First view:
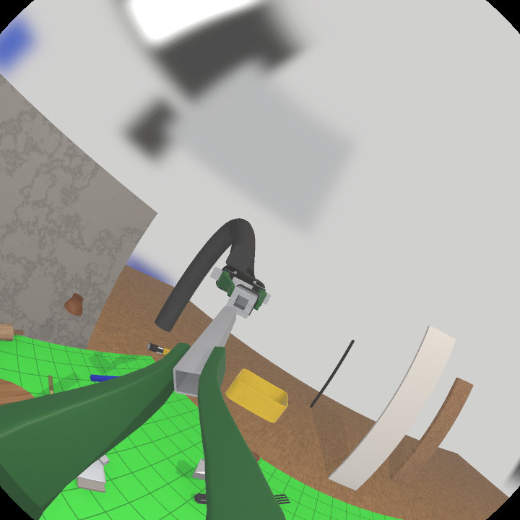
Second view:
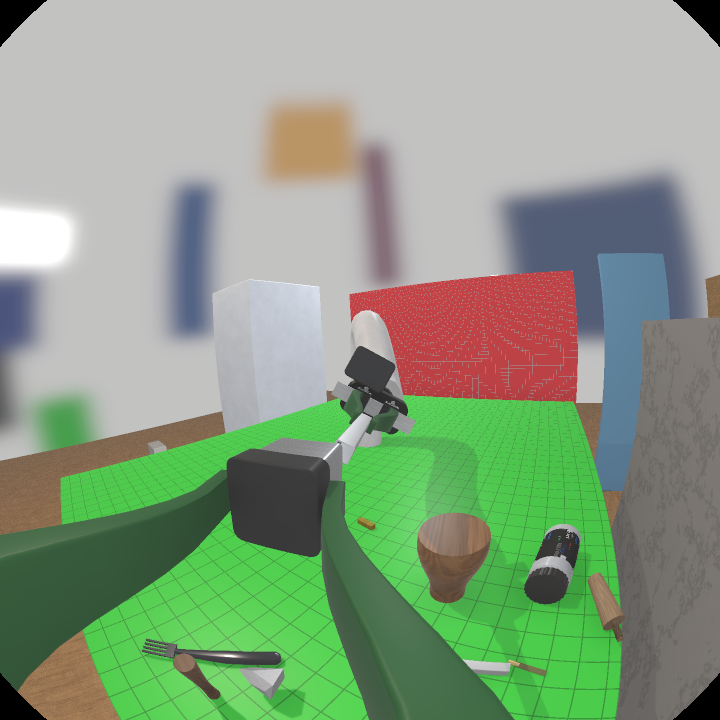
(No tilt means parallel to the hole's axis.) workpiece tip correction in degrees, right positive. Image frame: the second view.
-3.0

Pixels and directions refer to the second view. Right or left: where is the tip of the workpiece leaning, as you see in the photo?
right

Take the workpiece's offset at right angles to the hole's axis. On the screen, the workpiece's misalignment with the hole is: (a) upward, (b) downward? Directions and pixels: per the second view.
(b) downward

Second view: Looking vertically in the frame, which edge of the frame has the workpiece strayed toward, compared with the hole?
The bottom edge

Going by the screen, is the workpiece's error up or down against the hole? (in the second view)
The error is down on the screen.

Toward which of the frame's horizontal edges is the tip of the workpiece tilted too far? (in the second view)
Toward the top edge

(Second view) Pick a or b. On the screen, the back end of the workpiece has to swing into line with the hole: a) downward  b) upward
b

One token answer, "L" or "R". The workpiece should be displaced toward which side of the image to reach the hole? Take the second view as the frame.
L

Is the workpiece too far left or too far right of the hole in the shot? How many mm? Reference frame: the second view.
Right, 2 mm
